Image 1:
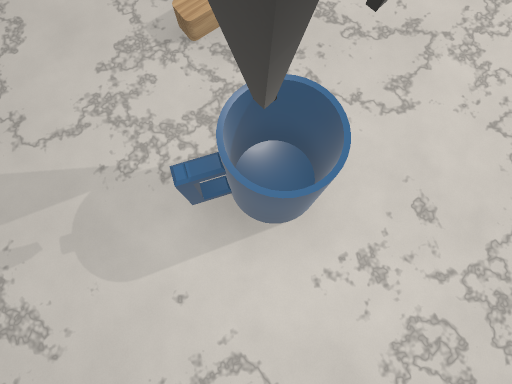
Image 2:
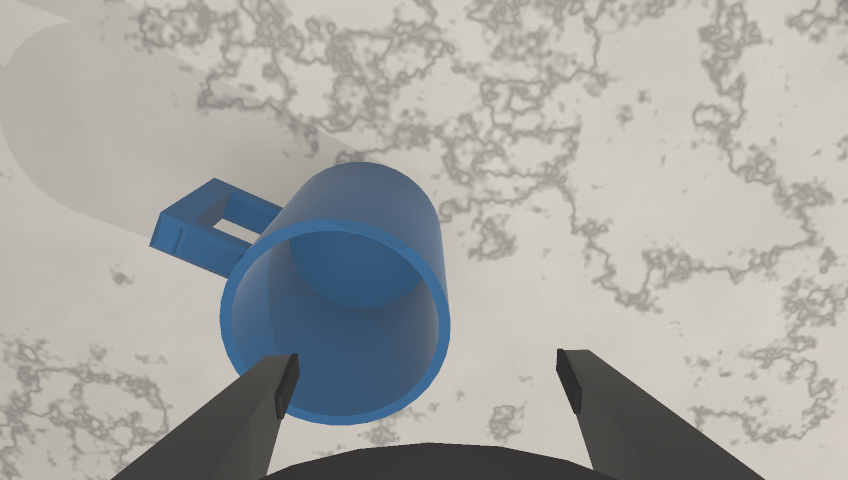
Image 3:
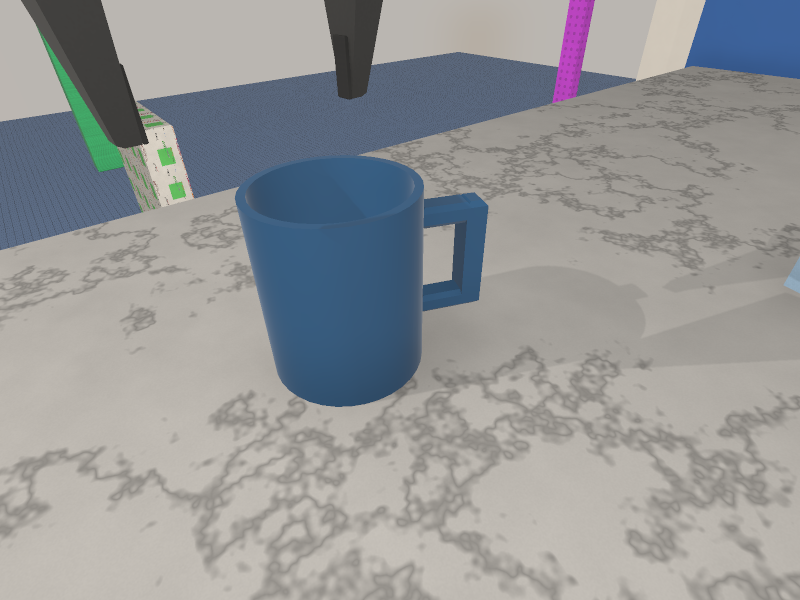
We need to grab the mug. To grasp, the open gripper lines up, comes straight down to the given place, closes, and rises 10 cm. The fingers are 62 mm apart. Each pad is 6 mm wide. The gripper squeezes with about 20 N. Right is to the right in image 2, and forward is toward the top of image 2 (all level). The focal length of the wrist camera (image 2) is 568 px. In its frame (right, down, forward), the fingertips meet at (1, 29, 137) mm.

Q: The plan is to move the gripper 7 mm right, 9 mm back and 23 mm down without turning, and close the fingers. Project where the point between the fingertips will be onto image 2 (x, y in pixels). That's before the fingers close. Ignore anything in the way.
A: (450, 345)

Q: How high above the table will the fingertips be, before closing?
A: 89 mm

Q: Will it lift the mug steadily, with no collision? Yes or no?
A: No

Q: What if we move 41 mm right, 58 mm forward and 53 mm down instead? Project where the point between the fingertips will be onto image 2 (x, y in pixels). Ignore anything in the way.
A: (562, 95)

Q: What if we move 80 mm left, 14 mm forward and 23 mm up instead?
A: (14, 363)
